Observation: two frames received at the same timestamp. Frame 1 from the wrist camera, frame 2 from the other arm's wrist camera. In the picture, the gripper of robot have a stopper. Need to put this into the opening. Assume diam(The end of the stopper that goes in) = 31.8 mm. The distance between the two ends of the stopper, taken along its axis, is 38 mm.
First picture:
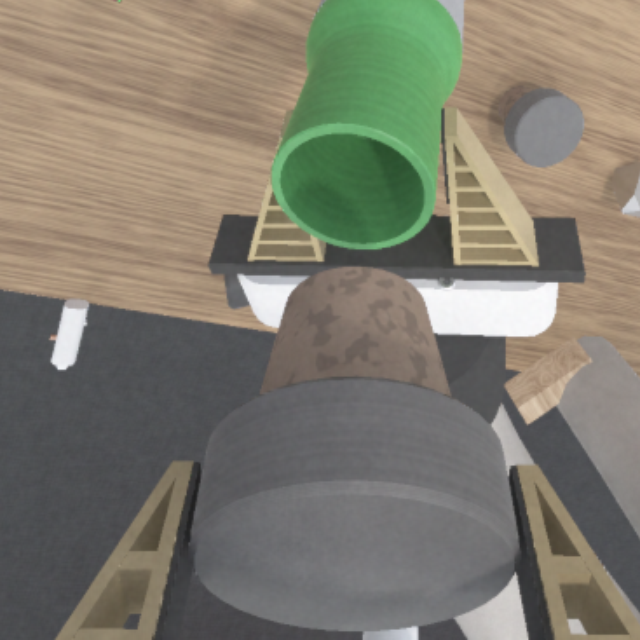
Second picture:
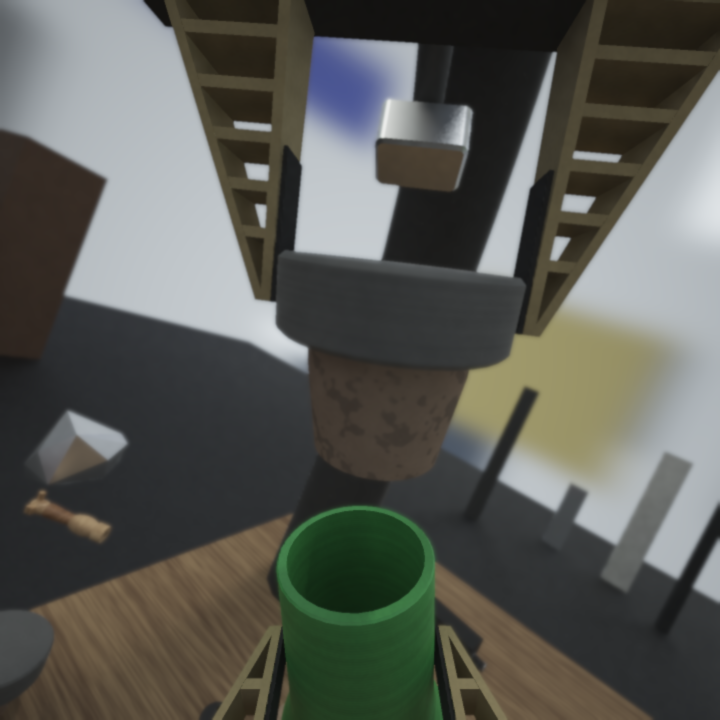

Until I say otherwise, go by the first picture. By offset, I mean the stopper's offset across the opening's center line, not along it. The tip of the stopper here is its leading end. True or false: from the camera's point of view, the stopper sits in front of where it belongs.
False
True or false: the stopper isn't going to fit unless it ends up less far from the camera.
True
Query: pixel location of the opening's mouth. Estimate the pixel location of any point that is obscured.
[351, 191]
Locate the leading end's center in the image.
[355, 313]
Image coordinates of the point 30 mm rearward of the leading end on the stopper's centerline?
[354, 503]
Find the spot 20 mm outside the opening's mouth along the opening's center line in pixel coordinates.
[334, 264]
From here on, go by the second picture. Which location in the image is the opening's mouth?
[355, 552]
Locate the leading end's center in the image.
[375, 444]
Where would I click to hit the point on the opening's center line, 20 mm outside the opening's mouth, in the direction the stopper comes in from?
[352, 476]
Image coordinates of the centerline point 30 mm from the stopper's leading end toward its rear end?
[394, 305]
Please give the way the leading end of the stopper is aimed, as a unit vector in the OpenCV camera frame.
[-0.11, 0.96, 0.27]
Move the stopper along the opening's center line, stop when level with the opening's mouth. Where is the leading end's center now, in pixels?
[378, 558]
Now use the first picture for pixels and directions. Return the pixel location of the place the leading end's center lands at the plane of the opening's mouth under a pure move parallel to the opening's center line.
[376, 199]
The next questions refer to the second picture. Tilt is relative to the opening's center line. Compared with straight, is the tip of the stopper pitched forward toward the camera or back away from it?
The tip is pitched back away from the camera.
